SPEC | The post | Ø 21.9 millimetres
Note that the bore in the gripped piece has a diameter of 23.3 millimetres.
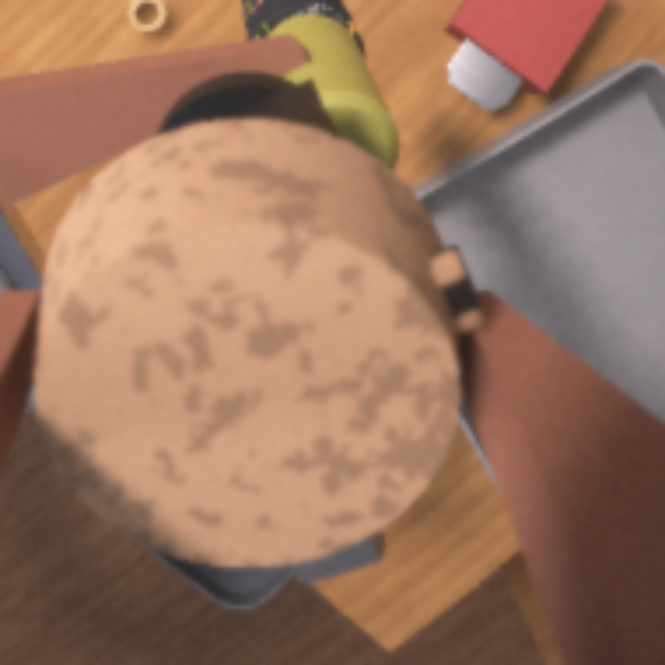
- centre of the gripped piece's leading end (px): [247, 163]
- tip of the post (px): [337, 156]
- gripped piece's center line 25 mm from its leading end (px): [247, 222]
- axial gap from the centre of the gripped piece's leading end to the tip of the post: 0.0022 m
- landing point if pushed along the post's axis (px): [247, 157]

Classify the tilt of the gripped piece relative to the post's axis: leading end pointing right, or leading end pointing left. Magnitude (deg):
1° right

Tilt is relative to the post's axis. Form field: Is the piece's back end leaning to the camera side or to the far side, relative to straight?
The back end leans 8° to the camera side.

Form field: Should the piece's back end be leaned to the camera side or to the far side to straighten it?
The back end should be leaned 8° to the far side.

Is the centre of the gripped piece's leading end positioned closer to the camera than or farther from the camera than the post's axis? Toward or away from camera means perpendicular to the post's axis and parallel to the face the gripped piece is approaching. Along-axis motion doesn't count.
closer

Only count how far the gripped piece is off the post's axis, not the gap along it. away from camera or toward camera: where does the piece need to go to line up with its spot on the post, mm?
away from camera, 3.0 mm
